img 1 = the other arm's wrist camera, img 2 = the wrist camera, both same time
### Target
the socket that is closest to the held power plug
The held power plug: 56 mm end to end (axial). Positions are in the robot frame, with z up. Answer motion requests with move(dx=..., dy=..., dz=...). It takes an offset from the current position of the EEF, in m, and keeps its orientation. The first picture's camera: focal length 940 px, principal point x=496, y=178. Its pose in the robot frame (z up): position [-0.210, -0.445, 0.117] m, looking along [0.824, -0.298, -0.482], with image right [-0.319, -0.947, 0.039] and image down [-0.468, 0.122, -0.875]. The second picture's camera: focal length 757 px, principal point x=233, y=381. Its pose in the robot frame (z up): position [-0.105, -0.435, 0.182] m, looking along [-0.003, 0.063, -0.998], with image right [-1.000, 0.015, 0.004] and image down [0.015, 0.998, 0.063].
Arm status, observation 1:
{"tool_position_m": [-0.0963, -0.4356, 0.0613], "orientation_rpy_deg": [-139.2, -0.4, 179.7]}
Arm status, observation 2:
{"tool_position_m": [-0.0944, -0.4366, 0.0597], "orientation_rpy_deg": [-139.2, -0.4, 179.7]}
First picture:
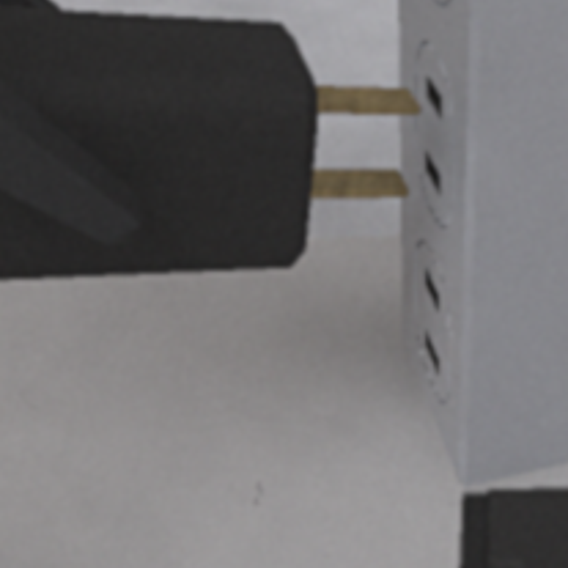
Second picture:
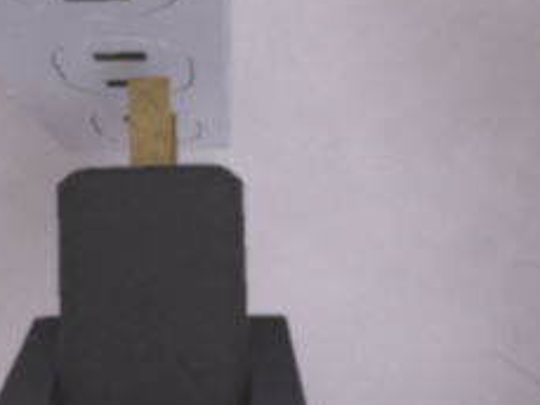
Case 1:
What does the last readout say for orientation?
[-139.2, -0.4, 179.7]
